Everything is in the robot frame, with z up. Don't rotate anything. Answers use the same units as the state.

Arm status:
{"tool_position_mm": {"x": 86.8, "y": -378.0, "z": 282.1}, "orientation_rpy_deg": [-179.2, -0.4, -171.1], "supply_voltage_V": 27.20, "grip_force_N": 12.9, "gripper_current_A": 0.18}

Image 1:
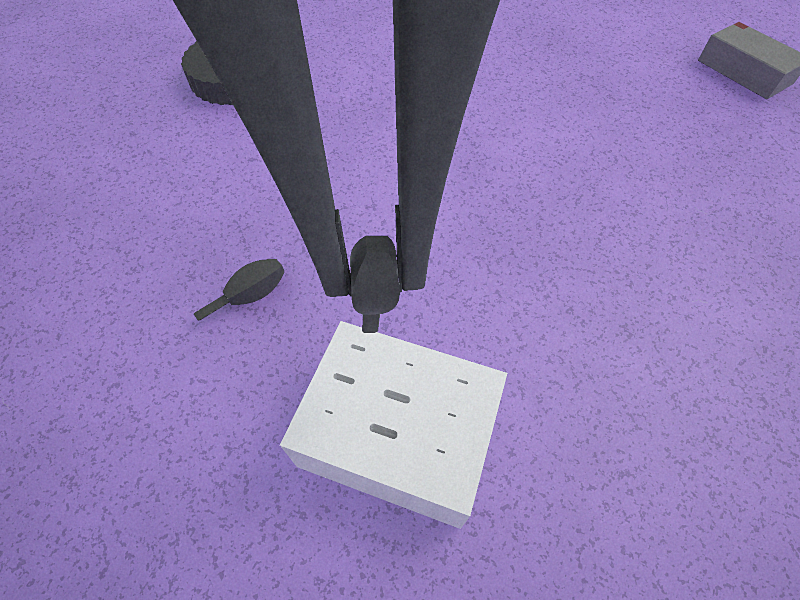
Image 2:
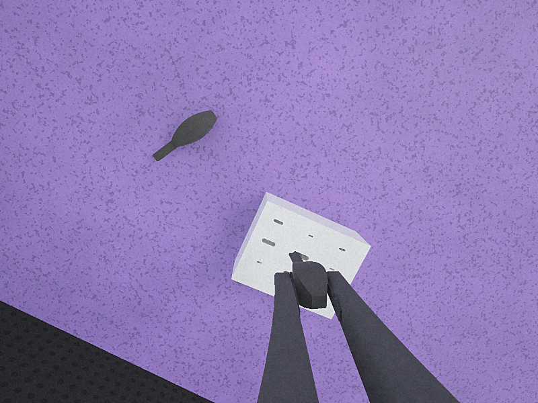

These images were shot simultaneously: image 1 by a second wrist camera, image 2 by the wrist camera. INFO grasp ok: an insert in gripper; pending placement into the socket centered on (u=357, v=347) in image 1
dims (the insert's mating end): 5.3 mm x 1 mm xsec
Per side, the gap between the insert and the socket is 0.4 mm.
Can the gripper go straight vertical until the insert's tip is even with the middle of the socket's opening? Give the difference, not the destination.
{"x": 0.0, "y": 0.0, "z": -27.5}
